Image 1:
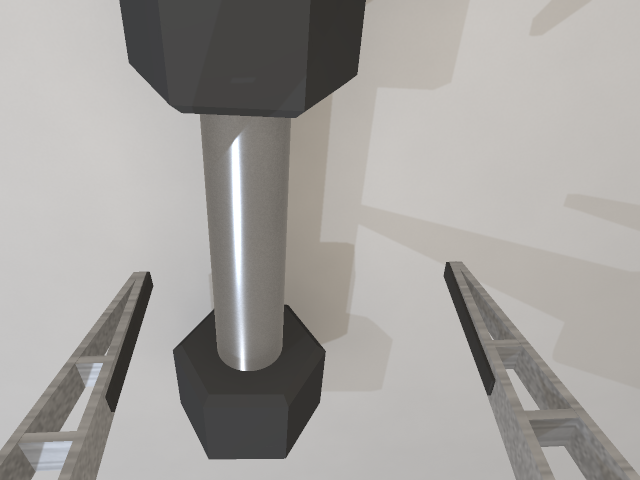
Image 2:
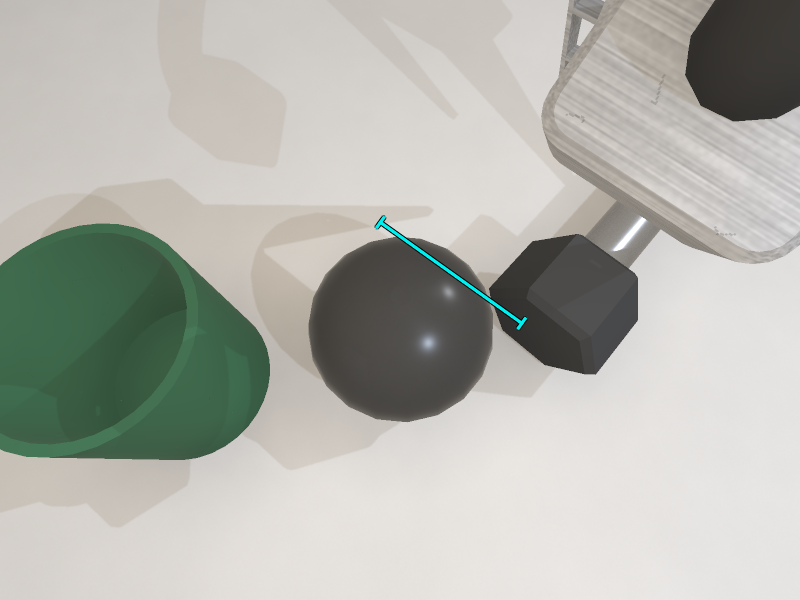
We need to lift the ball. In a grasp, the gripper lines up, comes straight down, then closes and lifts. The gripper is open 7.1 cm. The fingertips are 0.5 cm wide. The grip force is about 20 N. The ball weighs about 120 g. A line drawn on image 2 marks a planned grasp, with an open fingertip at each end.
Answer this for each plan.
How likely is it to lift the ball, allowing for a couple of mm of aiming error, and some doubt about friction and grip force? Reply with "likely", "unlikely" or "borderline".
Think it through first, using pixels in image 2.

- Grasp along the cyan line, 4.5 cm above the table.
Open fingertips: (380, 222) and (521, 323)
Way in: clear.
The fingers overlap it by 1.7 cm from their tips.
They meet a corner or a slope.
That's too steep for friction to hold.
Answer: unlikely
